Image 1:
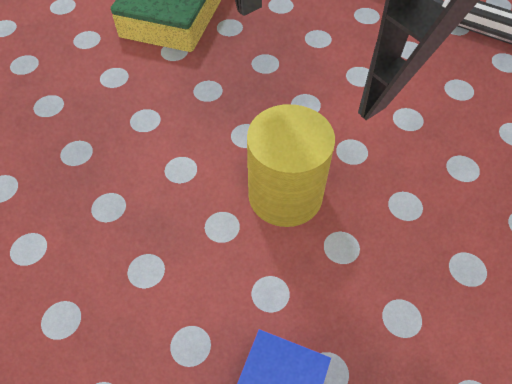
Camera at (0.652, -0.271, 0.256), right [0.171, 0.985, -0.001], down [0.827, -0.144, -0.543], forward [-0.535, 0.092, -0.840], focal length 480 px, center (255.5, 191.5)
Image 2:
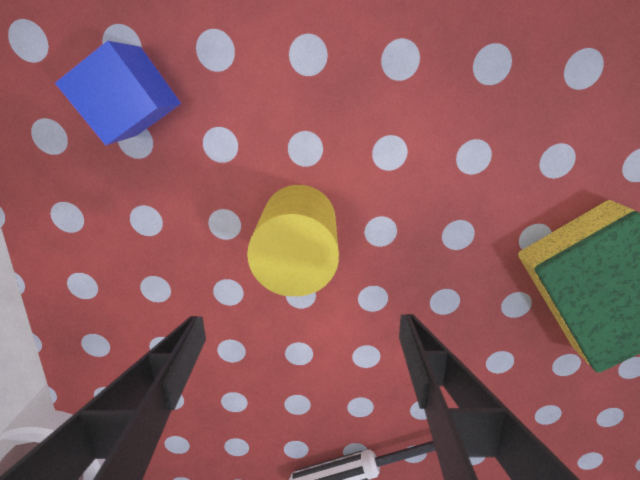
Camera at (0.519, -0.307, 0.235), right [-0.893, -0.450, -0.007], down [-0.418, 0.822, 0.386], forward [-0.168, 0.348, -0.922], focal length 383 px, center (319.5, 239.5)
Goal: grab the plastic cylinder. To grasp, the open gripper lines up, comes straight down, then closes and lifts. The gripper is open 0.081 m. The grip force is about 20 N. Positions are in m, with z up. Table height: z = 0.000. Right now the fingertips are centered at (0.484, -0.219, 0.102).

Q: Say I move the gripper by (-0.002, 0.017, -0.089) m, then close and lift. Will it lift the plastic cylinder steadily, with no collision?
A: No.
